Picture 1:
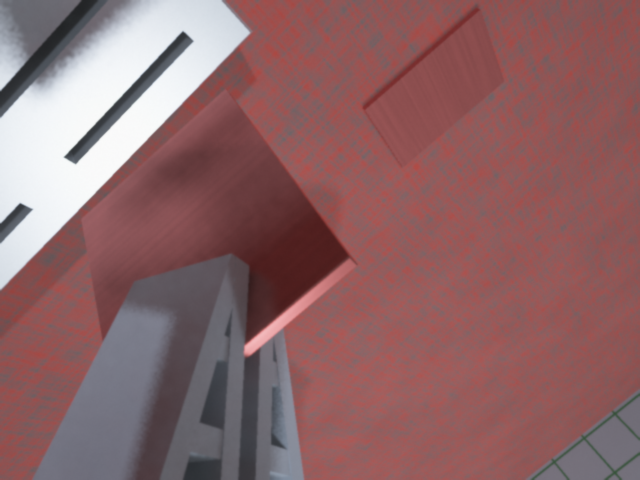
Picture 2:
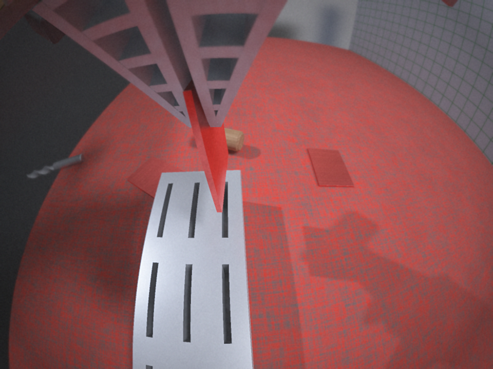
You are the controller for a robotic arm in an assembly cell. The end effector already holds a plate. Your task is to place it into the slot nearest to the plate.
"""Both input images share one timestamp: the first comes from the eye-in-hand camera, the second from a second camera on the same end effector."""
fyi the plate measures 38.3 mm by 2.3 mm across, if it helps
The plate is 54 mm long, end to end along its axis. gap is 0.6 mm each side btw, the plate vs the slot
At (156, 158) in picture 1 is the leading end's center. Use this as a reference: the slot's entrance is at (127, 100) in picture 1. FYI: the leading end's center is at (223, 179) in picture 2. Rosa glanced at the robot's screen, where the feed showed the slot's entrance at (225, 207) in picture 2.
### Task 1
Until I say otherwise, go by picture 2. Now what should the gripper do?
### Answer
Swing the plate's back end 5 degrees to the right, pivoting on its leading end. Turn it 4 degrees anticlockwise, as seen from its back end. Move the plate 0.5 mm to the left. Then slide it straight in.
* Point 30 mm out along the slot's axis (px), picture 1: (162, 172)
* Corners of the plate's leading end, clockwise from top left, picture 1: (81, 218), (225, 88), (232, 96), (90, 224)
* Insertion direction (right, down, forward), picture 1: [-0.45, -0.62, 0.65]
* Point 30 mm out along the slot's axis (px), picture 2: (221, 170)
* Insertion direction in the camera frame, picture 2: [-0.03, 0.65, 0.76]
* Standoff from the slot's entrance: 24.1 mm
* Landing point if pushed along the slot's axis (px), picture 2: (225, 207)
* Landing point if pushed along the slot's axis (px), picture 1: (129, 101)
